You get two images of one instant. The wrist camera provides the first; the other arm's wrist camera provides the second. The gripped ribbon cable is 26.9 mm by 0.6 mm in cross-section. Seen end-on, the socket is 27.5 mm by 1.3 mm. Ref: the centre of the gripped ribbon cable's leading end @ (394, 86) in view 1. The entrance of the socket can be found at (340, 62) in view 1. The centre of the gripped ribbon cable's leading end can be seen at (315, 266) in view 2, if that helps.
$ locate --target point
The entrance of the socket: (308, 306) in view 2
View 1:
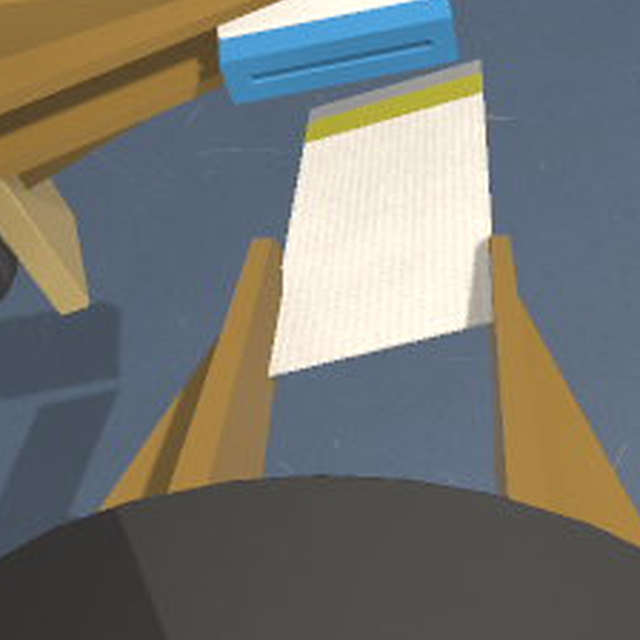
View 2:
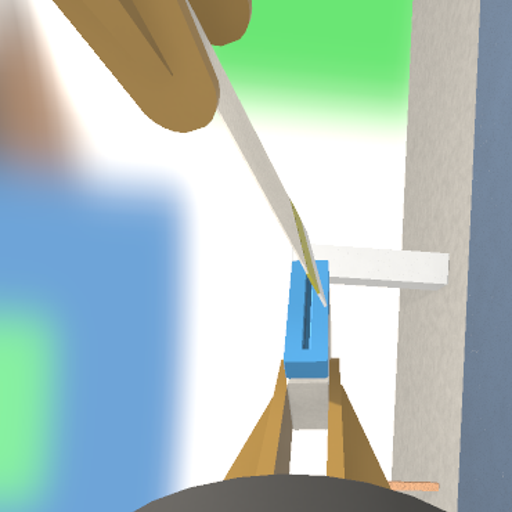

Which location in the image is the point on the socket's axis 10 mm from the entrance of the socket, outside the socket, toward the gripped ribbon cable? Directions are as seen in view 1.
(348, 110)
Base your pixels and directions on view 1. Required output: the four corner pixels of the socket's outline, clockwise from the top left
(250, 76), (429, 41), (430, 47), (252, 82)
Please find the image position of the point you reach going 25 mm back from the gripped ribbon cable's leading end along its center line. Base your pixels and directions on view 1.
(388, 176)
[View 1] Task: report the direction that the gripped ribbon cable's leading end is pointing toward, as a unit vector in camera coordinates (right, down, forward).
[0.01, -0.63, 0.78]
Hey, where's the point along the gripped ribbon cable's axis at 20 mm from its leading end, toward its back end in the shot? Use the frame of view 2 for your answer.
(277, 195)
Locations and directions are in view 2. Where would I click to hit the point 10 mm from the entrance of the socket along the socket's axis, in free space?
(305, 269)
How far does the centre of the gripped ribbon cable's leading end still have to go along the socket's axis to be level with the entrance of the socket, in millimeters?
5.3 mm
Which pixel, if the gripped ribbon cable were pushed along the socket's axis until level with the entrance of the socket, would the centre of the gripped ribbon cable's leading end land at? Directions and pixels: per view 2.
(316, 285)
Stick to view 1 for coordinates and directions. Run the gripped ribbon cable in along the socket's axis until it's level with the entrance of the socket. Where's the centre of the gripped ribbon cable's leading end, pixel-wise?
(389, 60)
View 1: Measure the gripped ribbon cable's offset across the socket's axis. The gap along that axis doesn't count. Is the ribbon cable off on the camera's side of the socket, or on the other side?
the other side
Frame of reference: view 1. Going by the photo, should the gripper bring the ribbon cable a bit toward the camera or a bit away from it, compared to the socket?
A bit toward the camera, 1.4 mm.
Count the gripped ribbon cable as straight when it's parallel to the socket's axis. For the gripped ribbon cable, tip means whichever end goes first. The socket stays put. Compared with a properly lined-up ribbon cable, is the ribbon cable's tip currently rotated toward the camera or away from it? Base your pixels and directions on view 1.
The tip is rotated 18.7° away from the camera.
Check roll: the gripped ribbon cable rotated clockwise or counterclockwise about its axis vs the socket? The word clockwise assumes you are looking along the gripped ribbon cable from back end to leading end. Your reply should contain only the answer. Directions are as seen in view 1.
counterclockwise
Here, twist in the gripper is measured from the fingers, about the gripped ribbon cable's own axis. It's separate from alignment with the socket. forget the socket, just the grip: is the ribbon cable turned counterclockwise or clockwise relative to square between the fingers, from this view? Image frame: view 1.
counterclockwise
